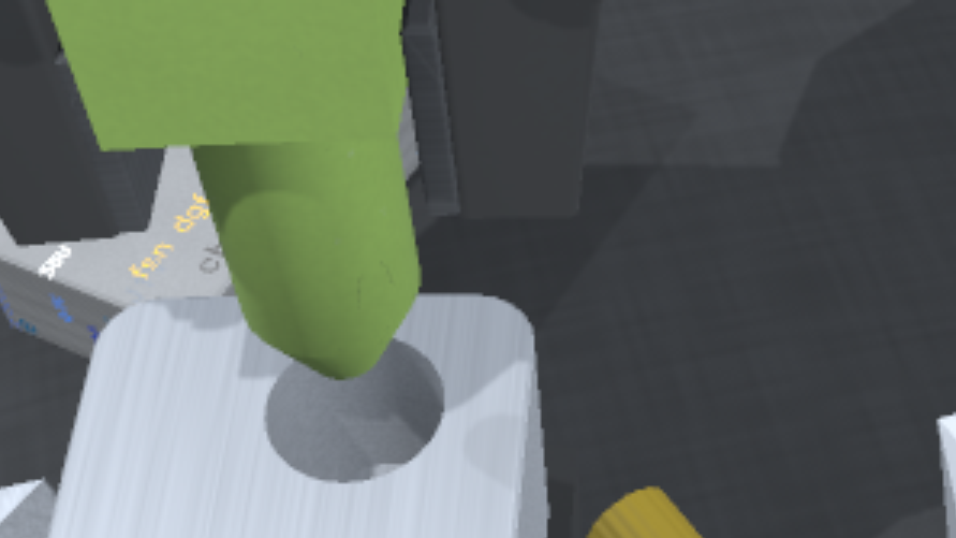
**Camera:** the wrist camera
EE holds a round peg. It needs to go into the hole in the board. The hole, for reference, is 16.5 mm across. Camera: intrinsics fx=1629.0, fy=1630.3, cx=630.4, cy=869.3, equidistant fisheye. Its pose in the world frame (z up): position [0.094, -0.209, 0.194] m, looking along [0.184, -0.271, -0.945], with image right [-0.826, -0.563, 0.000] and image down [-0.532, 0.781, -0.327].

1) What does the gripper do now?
It's lined up and straight, so push it straight in.
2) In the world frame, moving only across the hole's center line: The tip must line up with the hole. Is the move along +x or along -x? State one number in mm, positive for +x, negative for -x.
-0.1
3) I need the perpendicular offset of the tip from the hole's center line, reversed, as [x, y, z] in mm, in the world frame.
[-0.1, 0.7, 0.0]
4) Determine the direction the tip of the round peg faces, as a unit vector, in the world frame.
[0.00, 0.00, -1.00]
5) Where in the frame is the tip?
[345, 350]
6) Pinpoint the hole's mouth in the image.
[354, 406]
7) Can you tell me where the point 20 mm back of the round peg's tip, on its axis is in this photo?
[308, 195]
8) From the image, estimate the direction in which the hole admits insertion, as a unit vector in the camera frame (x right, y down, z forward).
[0.00, 0.33, 0.94]
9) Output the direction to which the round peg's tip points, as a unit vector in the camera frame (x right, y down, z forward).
[0.00, 0.33, 0.94]
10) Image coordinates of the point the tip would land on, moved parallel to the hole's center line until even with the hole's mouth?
[358, 400]
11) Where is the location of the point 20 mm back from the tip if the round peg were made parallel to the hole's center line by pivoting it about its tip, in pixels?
[308, 195]
